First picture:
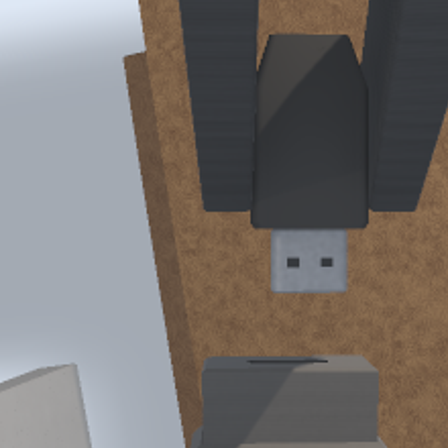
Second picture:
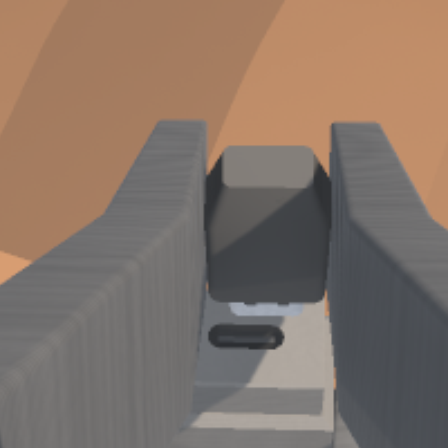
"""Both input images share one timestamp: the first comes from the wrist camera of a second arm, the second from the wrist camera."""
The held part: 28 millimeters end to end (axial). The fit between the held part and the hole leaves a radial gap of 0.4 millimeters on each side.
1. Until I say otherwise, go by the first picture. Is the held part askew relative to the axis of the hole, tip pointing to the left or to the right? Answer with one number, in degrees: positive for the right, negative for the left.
0
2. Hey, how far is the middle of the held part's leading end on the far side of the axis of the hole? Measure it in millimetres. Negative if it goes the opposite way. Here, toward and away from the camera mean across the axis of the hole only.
0.0
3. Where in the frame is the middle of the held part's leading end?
(309, 292)
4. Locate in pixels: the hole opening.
(287, 361)
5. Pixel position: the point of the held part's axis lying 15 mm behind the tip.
(308, 156)
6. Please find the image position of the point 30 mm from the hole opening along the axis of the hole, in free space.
(286, 89)
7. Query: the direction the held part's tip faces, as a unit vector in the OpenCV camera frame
[0.00, 0.97, 0.24]
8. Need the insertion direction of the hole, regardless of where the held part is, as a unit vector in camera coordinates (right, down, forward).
[0.00, 0.97, 0.24]
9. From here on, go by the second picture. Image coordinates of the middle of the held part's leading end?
(266, 307)
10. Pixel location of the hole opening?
(246, 336)
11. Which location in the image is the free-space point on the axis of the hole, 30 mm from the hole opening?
(244, 198)
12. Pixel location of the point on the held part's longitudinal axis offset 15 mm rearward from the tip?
(267, 238)
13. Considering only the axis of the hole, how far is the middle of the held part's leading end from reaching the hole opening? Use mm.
7.7 mm
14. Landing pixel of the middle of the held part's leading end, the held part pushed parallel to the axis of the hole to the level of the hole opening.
(266, 337)
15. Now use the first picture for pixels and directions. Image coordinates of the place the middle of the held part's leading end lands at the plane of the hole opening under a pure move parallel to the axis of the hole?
(309, 361)
